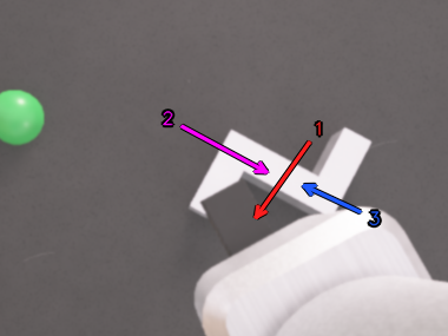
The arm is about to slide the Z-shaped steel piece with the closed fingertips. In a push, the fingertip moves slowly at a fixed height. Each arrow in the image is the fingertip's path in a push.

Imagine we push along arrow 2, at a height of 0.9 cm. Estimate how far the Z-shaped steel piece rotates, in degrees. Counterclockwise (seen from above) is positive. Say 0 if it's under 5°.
0
